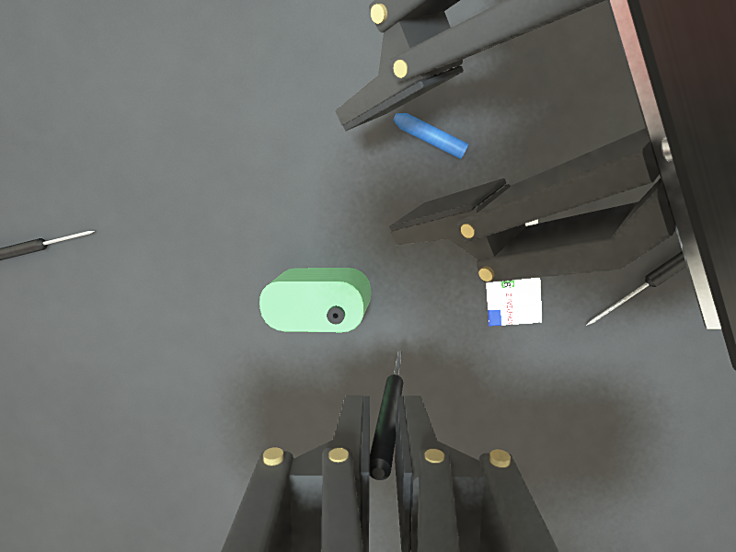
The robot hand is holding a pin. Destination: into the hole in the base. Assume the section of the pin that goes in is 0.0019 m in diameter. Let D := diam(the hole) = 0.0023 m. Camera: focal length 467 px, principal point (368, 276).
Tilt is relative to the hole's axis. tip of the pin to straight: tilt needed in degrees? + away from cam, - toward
-3°
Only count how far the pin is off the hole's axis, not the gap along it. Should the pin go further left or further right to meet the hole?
left
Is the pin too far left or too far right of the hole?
right
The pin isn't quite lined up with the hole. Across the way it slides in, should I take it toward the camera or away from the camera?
toward
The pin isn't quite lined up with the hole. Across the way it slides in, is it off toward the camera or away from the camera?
away
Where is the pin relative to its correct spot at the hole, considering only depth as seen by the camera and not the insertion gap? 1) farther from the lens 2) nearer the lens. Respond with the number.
1
